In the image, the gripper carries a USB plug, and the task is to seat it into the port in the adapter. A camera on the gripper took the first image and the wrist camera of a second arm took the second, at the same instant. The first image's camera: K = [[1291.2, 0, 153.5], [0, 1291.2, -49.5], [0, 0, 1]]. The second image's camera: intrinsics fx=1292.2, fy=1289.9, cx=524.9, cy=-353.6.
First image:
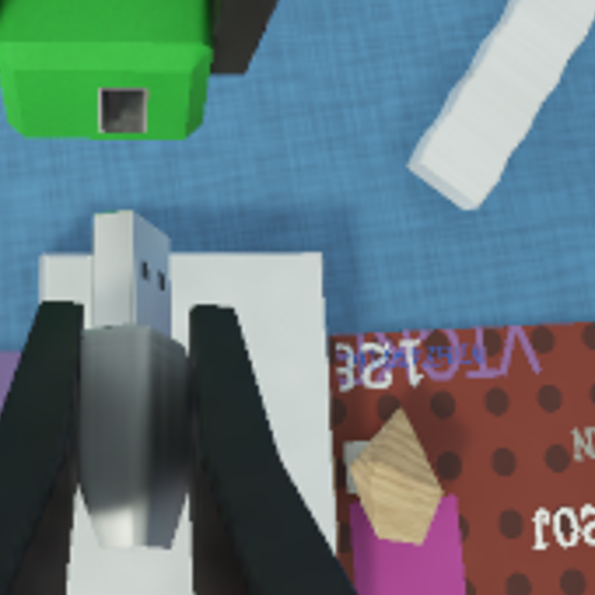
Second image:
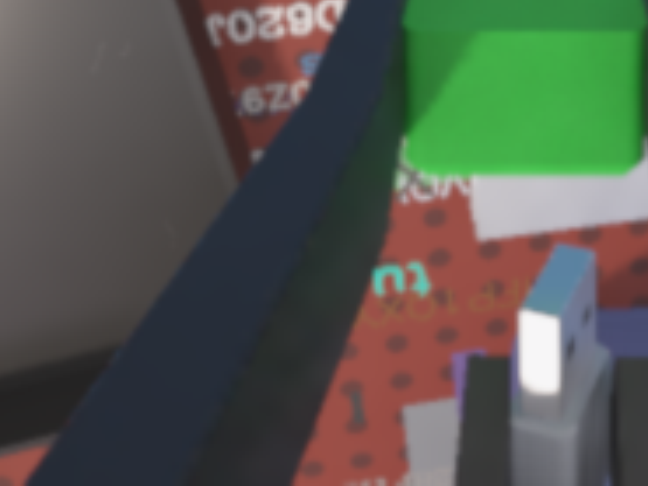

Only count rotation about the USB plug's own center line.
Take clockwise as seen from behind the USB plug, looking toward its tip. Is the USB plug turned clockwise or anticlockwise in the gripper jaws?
Anticlockwise
